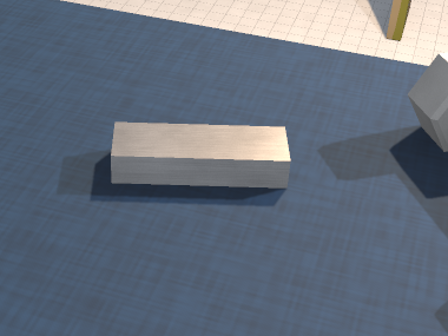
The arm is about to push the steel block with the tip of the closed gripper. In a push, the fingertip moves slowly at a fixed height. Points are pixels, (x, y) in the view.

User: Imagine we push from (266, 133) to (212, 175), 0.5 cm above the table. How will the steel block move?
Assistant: It slides, and turns clockwise by about 45° (seen from above).
